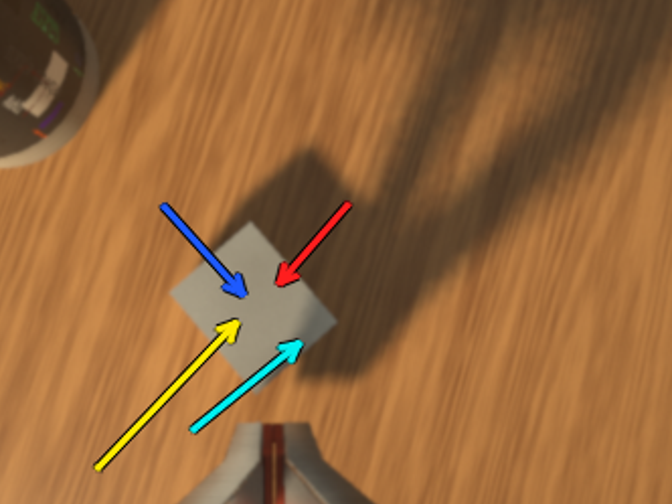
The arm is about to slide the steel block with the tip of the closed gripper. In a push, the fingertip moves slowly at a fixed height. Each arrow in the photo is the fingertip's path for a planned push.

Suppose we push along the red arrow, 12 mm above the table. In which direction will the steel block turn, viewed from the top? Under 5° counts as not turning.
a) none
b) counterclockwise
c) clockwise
a
